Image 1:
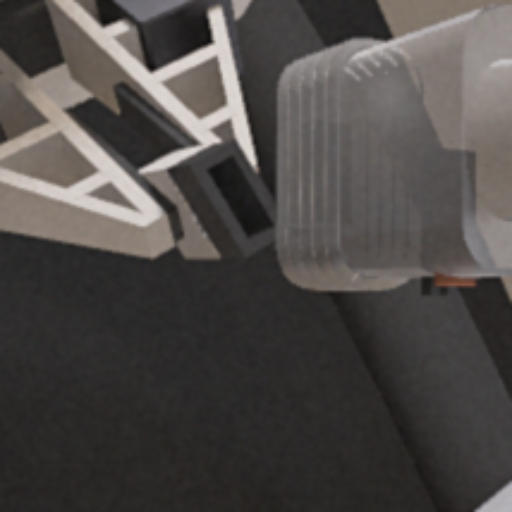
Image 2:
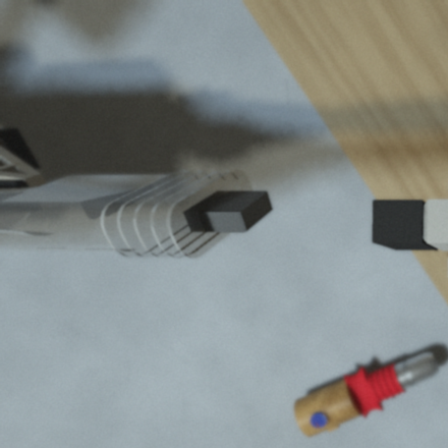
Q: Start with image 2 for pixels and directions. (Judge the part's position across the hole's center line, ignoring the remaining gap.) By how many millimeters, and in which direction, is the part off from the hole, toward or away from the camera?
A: 2.4 mm toward the camera

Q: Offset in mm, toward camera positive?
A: 2.4 mm

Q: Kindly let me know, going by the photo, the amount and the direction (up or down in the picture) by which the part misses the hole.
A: Up, 3.2 mm

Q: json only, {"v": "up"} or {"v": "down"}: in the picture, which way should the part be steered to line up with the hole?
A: {"v": "down"}
